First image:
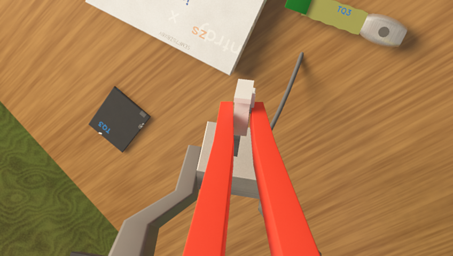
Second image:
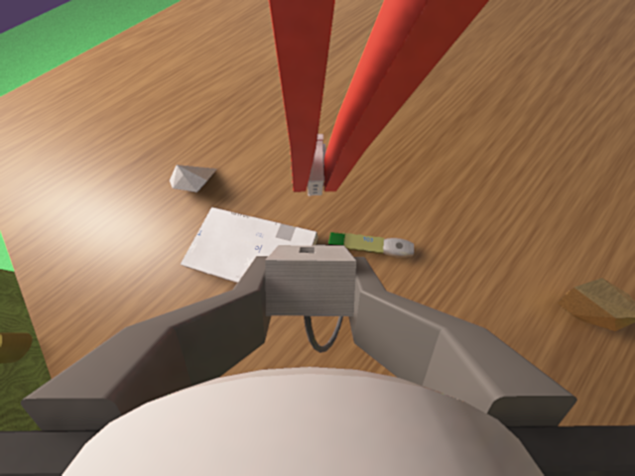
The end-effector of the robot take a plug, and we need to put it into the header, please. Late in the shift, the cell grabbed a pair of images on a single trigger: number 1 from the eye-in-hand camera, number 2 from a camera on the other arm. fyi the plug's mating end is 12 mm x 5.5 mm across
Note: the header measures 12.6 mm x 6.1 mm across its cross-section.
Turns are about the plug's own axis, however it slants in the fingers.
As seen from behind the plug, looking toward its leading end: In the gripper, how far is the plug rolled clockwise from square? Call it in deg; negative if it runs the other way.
+8

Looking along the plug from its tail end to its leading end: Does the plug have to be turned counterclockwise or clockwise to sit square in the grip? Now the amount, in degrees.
counterclockwise, 8 degrees

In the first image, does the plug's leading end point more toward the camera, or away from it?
away

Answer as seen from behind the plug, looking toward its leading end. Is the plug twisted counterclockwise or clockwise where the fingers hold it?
clockwise

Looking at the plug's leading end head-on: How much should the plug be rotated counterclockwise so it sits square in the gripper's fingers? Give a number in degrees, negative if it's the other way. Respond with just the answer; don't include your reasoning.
-8
